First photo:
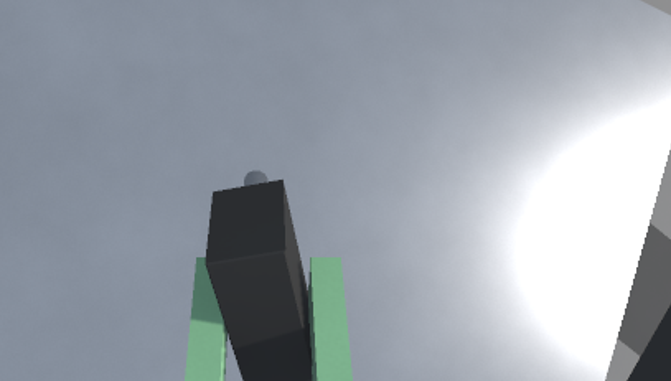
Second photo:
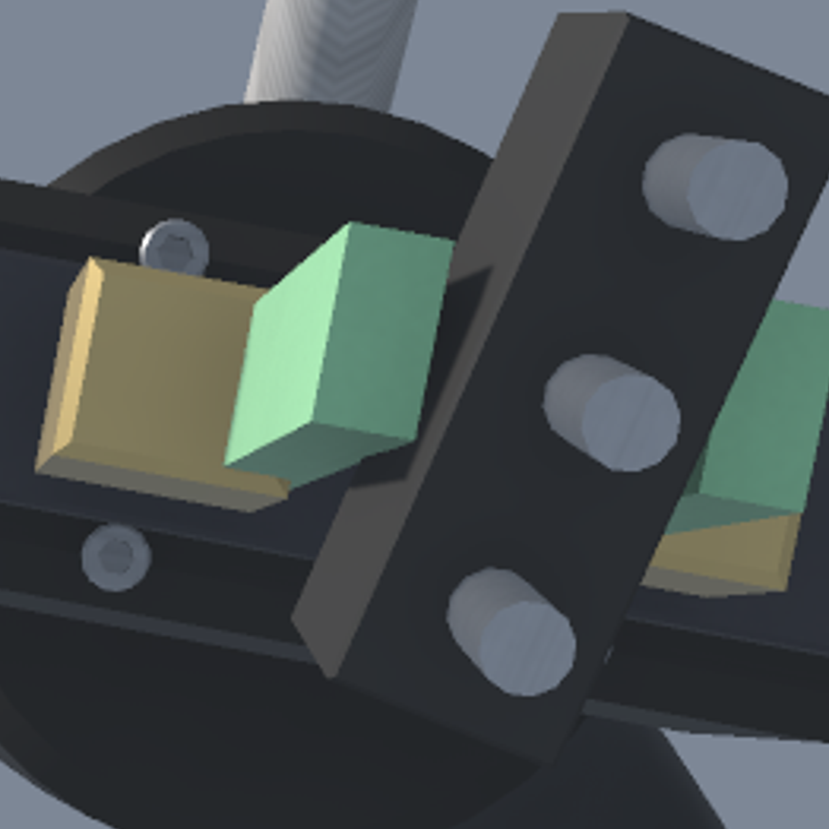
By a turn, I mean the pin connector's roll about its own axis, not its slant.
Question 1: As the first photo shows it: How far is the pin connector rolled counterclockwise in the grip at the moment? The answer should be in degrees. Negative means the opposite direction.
12

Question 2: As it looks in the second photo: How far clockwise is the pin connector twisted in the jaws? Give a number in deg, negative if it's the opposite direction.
12

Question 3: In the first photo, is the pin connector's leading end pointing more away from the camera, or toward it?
Away
